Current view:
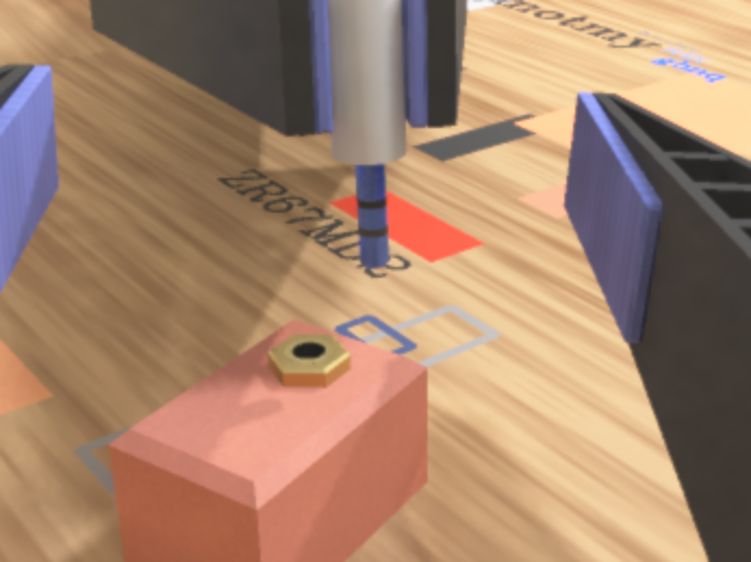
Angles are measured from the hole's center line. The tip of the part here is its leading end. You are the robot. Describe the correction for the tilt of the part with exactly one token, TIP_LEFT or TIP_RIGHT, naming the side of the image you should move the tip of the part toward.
TIP_LEFT
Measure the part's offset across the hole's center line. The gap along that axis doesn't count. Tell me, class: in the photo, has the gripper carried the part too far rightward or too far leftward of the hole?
It has carried it too far rightward.
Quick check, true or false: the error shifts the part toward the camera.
True
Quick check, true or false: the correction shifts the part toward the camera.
False
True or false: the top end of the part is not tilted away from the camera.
False
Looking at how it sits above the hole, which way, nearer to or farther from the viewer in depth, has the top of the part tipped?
Away from the viewer
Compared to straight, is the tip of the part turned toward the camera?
Yes
